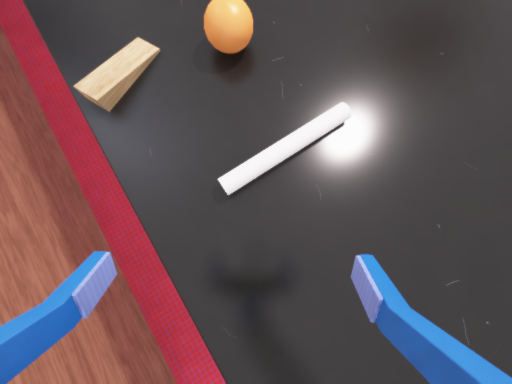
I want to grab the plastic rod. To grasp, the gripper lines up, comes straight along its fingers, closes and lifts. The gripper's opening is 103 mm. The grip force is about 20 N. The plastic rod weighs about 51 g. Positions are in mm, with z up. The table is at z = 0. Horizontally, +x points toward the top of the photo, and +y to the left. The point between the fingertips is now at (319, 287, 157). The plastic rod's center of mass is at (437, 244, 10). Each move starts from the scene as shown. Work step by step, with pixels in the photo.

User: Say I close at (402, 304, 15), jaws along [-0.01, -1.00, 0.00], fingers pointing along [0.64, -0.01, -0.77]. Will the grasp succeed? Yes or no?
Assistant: Open fingertips: (182, 175) and (279, 176)
Their height above the table: 15 mm
Way in: clear.
The fingers overlap it by 12 mm from their tips.
They meet a corner or a slope.
That's too steep for friction to hold.
Answer: No

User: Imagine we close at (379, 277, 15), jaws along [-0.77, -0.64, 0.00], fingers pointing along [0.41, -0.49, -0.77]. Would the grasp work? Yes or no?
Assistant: Open fingertips: (225, 161) and (288, 235)
Their height above the table: 15 mm
Way in: clear.
The fingers overlap it by 13 mm from their tips.
Width at the pads: 20 mm
Once gripped, the pads press on it about 5° from head-on.
Weight: about 51 g
Center of mass: (286, 147)
The pads can hold that.
Answer: Yes

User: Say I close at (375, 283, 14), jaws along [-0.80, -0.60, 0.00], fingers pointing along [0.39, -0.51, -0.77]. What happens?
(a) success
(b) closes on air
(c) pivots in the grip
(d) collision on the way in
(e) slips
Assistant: Open fingertips: (222, 163) and (280, 240)
Their height above the table: 14 mm
Way in: clear.
The fingers overlap it by 13 mm from their tips.
Width at the pads: 20 mm
Once gripped, the pads press on it about 5° from head-on.
Weight: about 51 g
Center of mass: (286, 147)
The pads can hold that.
Answer: a

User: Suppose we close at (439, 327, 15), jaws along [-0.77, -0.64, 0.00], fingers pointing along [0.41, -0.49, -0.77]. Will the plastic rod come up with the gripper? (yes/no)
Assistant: Open fingertips: (183, 111) and (240, 178)
Their height above the table: 15 mm
Way in: a finger hits the plastic rod at (232, 184).
Answer: no

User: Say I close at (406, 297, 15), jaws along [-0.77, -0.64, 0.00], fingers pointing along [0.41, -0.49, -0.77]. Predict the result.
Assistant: Open fingertips: (208, 138) and (269, 209)
Their height above the table: 15 mm
Way in: clear.
The fingers overlap it by 12 mm from their tips.
Width at the pads: 20 mm
Once gripped, the pads press on it about 10° from head-on.
Weight: about 51 g
Center of mass: (286, 147)
The pads can hold that.
Answer: It's held firmly, and lifts cleanly.
